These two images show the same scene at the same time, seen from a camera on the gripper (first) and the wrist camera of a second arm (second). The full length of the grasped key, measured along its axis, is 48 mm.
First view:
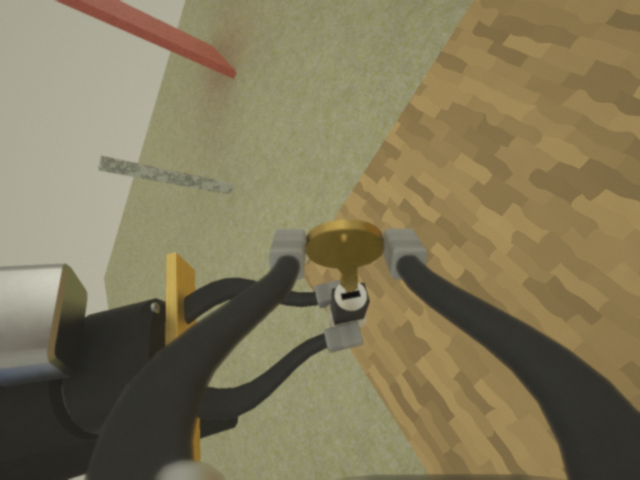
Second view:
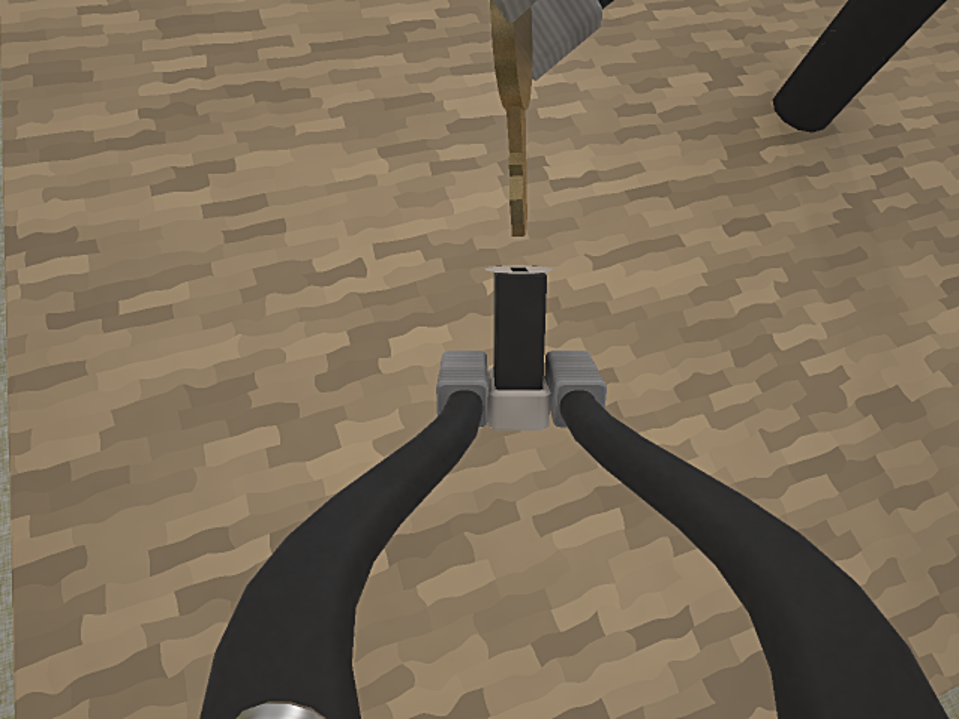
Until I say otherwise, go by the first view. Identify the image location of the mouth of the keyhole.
[350, 295]
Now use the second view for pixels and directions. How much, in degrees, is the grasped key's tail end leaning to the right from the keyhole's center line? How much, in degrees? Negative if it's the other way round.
-3
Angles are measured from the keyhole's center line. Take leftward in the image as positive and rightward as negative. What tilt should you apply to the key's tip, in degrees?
3°
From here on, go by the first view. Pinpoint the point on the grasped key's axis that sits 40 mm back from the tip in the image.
[343, 237]
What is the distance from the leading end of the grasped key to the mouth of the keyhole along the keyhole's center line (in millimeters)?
7 mm
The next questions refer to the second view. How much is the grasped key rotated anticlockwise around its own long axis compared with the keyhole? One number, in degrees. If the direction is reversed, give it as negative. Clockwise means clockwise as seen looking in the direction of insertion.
-12
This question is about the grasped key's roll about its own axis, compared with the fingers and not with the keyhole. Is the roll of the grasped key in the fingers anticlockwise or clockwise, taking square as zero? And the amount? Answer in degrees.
0°
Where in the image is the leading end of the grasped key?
[518, 235]
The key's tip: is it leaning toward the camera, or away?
away
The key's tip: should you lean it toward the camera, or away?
toward
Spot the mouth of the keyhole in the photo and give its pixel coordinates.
[519, 269]
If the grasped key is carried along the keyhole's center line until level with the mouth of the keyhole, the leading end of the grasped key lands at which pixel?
[518, 270]
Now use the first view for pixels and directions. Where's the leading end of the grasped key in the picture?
[348, 289]
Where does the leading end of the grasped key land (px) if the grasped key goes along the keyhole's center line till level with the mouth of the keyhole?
[347, 295]
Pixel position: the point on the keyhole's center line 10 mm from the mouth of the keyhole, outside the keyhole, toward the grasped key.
[352, 286]
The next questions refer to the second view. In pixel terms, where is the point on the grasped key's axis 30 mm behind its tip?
[514, 60]
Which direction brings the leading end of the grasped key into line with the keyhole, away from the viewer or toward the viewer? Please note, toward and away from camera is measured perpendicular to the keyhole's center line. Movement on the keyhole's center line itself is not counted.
Away
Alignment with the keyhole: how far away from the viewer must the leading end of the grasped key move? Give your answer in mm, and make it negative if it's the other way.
1
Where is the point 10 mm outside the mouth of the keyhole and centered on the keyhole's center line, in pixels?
[520, 218]
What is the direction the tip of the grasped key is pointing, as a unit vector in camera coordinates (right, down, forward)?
[0.05, 0.93, 0.37]
